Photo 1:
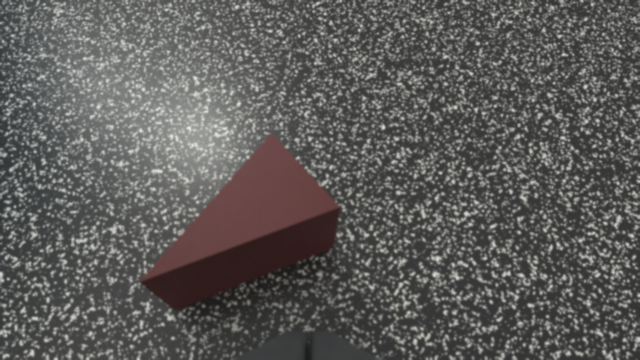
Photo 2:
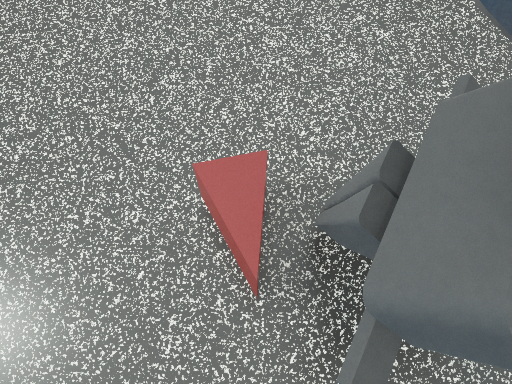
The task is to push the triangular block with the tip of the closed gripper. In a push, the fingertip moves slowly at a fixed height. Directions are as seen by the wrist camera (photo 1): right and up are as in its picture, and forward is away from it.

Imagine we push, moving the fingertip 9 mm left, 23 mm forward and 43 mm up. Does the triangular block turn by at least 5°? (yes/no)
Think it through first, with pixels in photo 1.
The push goes from (308, 359) to (284, 204).
In photo 1, it goes mostly up.
The center of mass is at (260, 225). Projected to the push's height, it's at (261, 231).
The push's line passes right of the center of mass.
Pushing up, right of the center of mass, turns it counterclockwise.
Answer: yes
